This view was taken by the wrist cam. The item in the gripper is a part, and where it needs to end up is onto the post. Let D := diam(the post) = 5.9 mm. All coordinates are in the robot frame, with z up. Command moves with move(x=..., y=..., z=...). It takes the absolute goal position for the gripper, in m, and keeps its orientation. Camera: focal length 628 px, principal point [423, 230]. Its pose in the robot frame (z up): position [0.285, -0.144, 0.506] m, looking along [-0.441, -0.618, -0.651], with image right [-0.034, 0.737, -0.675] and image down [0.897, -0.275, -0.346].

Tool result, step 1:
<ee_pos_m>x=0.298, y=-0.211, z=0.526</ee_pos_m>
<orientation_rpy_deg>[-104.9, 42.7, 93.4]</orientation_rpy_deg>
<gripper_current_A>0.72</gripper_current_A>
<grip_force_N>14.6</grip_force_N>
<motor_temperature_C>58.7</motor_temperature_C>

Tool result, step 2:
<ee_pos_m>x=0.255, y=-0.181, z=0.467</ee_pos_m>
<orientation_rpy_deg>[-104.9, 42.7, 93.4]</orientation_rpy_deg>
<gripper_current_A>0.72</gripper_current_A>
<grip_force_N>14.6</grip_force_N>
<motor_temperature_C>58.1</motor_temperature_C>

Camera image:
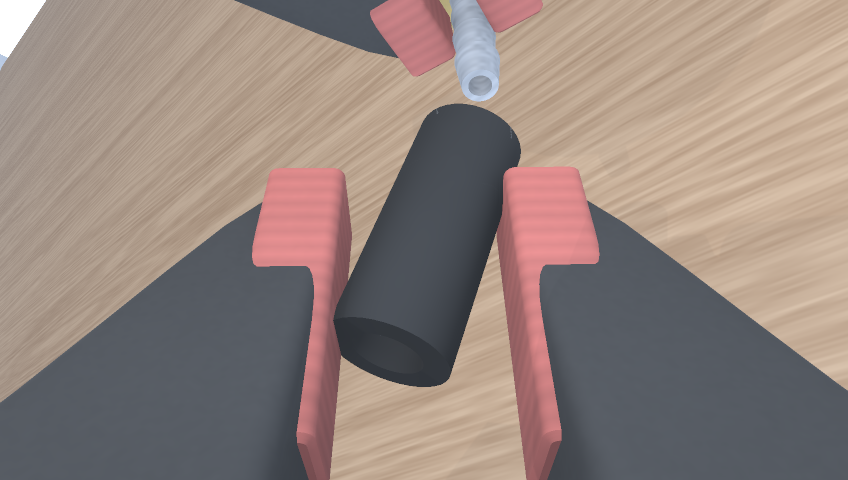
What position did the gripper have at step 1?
x=0.298, y=-0.211, z=0.526

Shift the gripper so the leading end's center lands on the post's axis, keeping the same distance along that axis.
move(x=0.256, y=-0.181, z=0.464)
